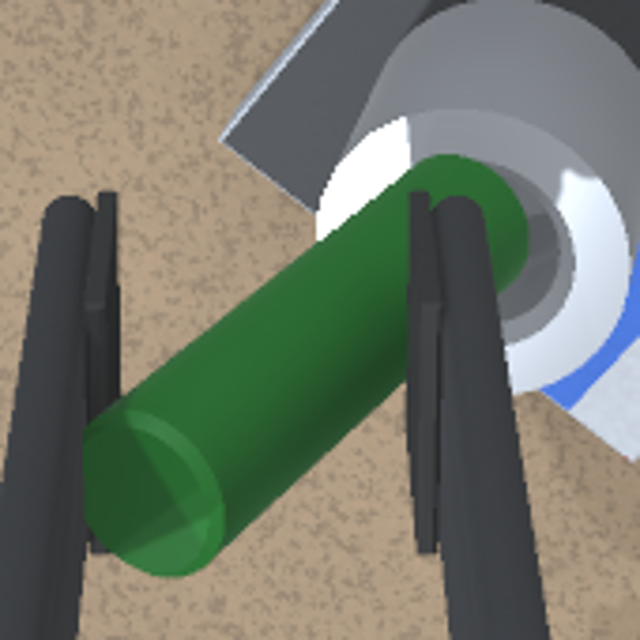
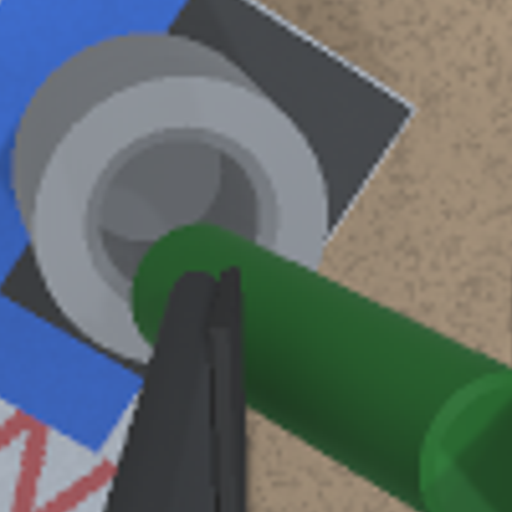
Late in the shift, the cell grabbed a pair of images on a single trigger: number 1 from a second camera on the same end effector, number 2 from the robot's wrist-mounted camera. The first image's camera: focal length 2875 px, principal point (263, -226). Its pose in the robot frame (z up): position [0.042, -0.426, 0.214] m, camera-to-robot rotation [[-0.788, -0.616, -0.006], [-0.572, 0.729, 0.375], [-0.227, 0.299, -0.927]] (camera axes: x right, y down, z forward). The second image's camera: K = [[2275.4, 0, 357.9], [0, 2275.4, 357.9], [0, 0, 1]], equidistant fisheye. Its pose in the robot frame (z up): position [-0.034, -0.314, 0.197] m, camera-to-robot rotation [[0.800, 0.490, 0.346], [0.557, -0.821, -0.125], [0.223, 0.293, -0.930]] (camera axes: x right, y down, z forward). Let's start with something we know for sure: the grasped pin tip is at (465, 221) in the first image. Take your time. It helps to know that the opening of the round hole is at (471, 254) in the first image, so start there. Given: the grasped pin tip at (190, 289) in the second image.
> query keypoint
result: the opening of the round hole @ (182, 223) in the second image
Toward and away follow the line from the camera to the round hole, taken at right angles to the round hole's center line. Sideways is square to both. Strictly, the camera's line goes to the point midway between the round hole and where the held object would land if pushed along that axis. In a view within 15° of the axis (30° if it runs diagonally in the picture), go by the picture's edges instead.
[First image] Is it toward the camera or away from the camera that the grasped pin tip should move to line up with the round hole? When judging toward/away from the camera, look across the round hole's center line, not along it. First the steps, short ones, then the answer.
The first image: tip at (465, 221), round hole at (471, 254)
The second image: tip at (190, 289), round hole at (182, 223)
Let g be the gap along the axis, d the offset away from the first image's camera, and s the offset to the right in the first image
s ≈ -1.1 mm
In the first image it looks -2.0 mm out along the axis: 0.48 g + 0.88 d + 0.01 s = -2.0
In the second image it looks 4.4 mm out along the axis: 0.28 g - 0.68 d - 0.68 s = 4.4
Solving: g = 3.2 mm, d = -4.0 mm
Answer: Away

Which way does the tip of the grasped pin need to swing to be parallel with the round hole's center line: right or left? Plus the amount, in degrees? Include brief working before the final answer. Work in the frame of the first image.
Tip at (465, 221)
30 mm back along its center line: (242, 412)
If it were straight, that would be at (383, 447)
The difference has a component of 145.3 px left
At about 16.94 px/mm, that's 145.3 / 16.94 = 8.6 mm
Its tail end leans asin(8.6 / 30) = 17° that way, so its tip points right
Answer: Left, 17°
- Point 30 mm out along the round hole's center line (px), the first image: (391, 480)
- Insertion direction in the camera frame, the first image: [0.23, -0.30, 0.93]
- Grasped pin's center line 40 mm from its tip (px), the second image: (487, 453)
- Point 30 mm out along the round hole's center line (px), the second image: (254, 337)
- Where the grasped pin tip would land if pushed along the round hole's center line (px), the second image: (183, 277)
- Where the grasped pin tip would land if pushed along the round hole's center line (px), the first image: (473, 200)

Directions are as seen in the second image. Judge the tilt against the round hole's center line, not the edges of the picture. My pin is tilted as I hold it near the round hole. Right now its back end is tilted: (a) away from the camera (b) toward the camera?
a
